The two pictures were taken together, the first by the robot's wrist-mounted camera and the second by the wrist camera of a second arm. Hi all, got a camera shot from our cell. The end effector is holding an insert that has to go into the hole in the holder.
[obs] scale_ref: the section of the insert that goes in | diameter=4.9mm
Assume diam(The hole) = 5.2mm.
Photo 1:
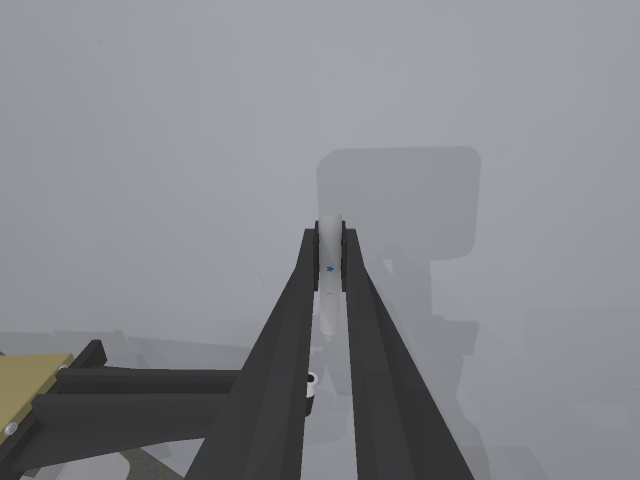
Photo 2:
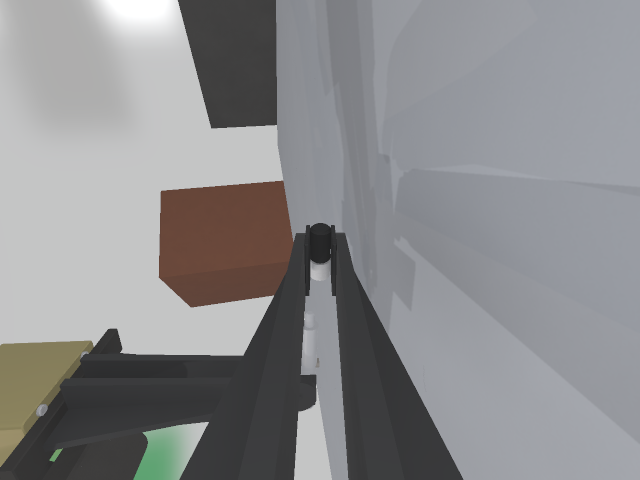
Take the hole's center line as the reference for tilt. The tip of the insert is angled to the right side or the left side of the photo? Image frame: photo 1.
It is angled to the right side.

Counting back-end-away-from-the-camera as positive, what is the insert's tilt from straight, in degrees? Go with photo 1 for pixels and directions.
-3 degrees

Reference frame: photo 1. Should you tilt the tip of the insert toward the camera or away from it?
toward

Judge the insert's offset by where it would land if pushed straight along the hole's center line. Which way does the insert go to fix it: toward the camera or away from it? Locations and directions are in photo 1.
Away from the camera, 3 mm.

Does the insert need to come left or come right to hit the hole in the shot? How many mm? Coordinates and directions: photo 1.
Left, 6 mm

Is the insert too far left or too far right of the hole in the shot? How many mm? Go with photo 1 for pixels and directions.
Right, 6 mm
